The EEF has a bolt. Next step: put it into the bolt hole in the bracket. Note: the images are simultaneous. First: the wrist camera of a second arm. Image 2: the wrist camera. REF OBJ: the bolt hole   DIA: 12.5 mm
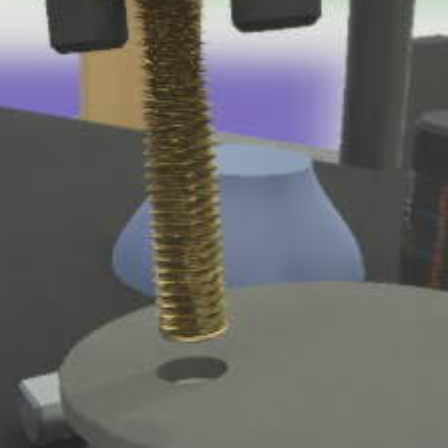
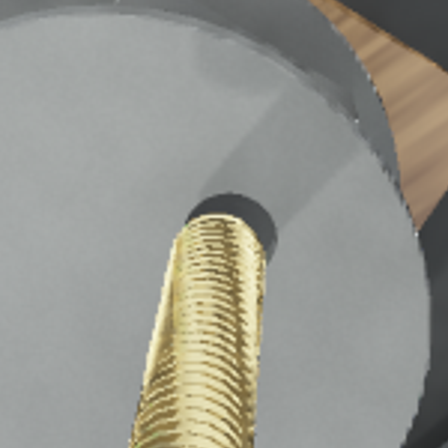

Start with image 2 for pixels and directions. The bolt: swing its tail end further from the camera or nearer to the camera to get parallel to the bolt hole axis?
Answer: further
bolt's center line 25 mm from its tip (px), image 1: (182, 184)
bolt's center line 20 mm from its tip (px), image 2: (207, 338)
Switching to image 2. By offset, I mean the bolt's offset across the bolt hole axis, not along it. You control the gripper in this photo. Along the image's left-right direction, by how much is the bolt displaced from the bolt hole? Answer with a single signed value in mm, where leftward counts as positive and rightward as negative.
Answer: +1.3 mm
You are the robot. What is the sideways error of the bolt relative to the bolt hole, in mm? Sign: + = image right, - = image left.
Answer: -1.3 mm
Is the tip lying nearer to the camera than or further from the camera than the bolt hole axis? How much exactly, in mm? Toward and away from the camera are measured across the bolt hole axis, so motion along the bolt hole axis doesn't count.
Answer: 1.2 mm nearer
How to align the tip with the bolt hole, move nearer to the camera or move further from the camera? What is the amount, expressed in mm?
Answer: 1.2 mm further
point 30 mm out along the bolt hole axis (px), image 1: (176, 197)
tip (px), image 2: (218, 255)
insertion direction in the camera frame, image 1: [0.09, 0.98, 0.18]
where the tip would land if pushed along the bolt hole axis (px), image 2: (221, 227)
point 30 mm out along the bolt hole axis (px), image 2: (221, 368)
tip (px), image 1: (193, 330)
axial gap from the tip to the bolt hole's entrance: 7.4 mm
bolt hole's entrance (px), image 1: (192, 369)
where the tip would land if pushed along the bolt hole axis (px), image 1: (196, 372)
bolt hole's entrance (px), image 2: (230, 237)
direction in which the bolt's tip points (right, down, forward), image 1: [0.08, 0.97, 0.22]
